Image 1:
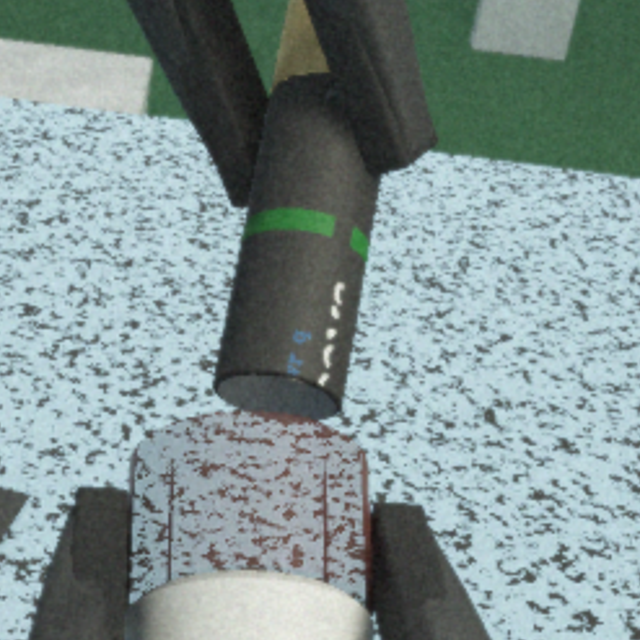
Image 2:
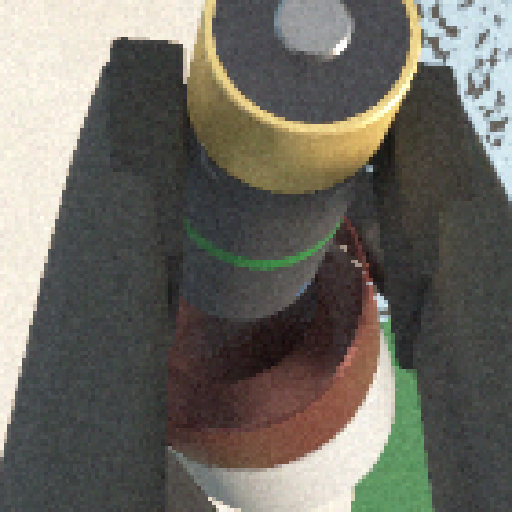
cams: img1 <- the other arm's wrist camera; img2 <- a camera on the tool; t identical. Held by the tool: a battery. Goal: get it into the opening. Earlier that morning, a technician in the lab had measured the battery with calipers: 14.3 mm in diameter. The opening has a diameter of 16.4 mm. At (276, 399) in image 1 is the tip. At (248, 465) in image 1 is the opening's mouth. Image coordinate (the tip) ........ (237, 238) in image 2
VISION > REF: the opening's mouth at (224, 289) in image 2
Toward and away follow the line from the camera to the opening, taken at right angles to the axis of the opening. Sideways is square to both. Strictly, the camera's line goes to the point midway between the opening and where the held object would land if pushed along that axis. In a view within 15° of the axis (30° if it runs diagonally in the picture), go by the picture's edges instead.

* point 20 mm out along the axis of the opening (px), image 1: (249, 305)
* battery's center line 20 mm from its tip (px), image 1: (306, 236)
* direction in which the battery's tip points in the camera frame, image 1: [-0.20, 0.92, -0.33]
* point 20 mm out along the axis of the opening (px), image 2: (193, 224)
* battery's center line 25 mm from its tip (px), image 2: (269, 147)
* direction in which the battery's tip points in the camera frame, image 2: [-0.03, 0.40, 0.92]
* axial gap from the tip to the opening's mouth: 8.4 mm
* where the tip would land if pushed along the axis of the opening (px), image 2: (249, 264)
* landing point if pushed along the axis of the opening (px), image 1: (276, 468)
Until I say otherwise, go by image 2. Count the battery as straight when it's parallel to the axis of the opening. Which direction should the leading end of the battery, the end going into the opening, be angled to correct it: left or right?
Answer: right
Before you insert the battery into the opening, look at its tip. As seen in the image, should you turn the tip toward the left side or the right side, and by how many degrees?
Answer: The right side, 11 degrees
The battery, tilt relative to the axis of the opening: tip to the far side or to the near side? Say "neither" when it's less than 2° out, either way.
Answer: far side
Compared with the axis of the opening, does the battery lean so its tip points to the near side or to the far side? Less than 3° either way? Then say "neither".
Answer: far side
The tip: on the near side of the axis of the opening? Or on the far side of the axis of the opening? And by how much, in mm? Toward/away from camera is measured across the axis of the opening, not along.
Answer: far side, 1.1 mm
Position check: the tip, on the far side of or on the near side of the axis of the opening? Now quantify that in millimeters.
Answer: far side, 1.1 mm
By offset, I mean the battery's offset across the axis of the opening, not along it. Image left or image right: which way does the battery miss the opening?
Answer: Image right
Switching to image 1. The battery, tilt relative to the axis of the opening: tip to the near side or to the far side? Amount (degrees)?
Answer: far side, 8°
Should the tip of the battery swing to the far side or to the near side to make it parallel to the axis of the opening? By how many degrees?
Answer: near side, 8°
